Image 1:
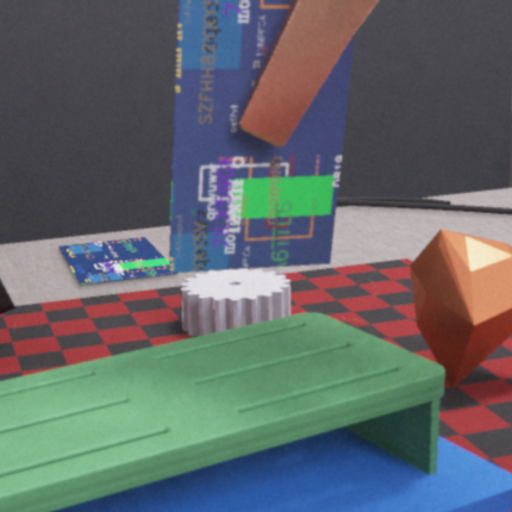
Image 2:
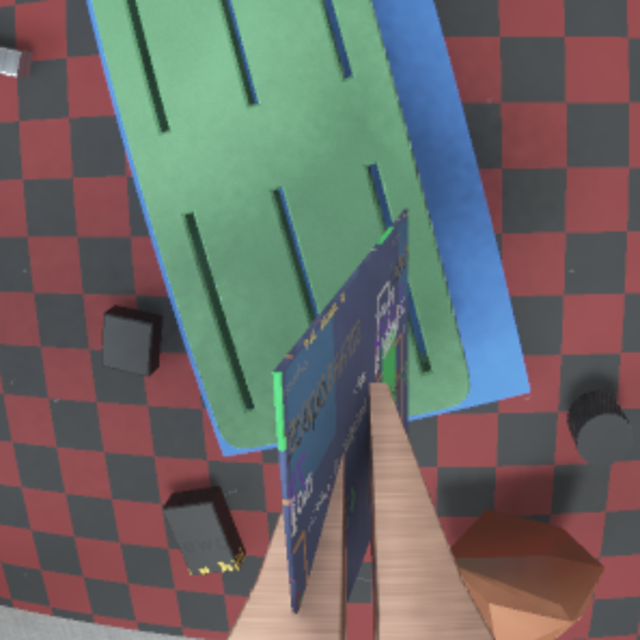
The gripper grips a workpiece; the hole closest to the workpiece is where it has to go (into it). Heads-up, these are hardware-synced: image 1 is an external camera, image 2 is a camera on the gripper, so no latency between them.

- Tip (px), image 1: (250,268)
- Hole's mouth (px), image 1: (233,340)
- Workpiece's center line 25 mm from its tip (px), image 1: (256,193)
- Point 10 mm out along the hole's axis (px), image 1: (232,310)
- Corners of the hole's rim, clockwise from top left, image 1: (155,356), (302,322), (306,324), (158,359)
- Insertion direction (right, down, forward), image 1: [0.05, 0.95, 0.32]
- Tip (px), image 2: (406,327)
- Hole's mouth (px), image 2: (400,271)
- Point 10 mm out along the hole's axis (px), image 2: (398,281)
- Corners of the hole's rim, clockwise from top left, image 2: (366,165), (376,163), (431,371), (422,373)
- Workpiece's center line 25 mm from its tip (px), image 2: (385,372)
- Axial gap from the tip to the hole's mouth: 22.7 mm
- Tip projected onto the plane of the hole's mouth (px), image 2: (409,300)
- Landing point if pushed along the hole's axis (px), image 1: (252,335)
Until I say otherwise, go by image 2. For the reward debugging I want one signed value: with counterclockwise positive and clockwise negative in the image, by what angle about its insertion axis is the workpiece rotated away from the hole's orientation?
-15°
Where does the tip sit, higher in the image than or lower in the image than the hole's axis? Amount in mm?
7.3 mm lower
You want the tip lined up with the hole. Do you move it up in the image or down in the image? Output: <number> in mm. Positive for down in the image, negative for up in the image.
-7.3
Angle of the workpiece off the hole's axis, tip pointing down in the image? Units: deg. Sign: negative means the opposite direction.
-3
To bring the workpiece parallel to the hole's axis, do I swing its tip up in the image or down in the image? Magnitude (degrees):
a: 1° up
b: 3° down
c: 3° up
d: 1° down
b
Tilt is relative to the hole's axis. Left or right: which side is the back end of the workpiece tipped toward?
Left
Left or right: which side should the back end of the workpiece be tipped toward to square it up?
Right
